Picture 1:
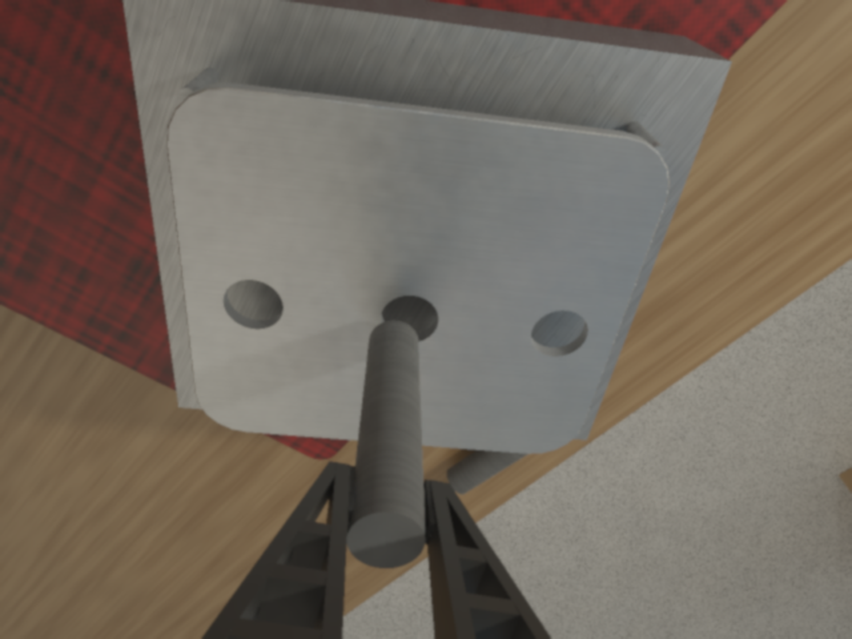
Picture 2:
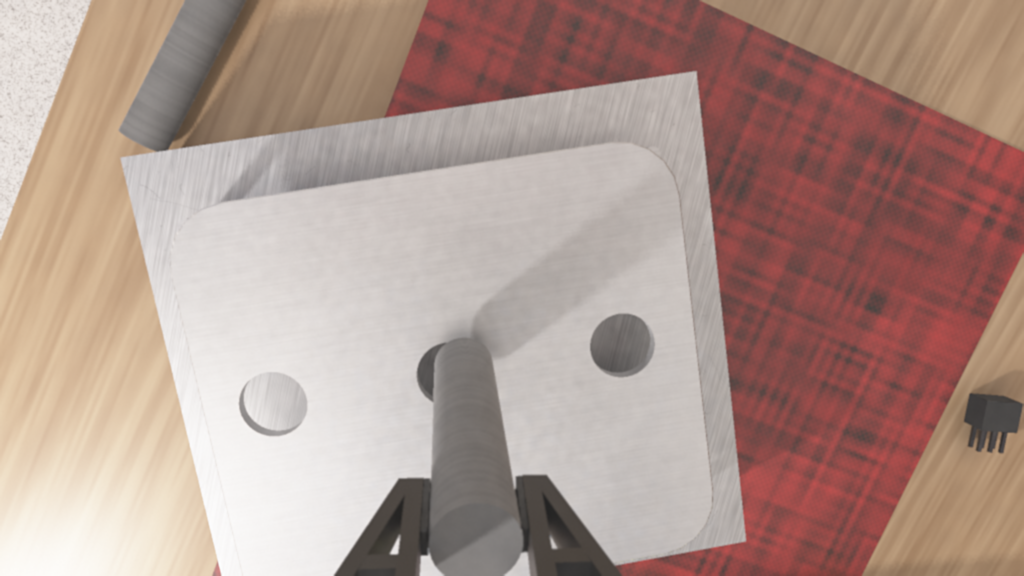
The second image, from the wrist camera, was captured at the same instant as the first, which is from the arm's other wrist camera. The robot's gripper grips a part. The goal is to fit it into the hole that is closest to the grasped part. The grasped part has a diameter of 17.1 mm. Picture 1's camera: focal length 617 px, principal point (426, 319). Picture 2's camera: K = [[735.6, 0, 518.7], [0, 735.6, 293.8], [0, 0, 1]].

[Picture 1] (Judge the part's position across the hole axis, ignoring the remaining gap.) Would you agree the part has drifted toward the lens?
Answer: No
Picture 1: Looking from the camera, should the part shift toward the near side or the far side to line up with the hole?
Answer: Near side
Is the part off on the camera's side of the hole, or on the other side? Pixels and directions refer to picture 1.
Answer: the other side
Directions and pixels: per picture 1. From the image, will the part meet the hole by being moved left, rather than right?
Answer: No
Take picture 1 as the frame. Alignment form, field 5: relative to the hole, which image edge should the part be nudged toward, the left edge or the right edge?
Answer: Right edge
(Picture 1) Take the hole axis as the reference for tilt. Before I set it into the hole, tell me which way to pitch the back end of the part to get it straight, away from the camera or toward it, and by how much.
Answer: Away from the camera by 7°
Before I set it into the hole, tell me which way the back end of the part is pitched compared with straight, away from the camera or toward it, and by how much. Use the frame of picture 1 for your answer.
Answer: Toward the camera by 7°
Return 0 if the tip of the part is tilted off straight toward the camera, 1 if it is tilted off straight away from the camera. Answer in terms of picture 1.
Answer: 1
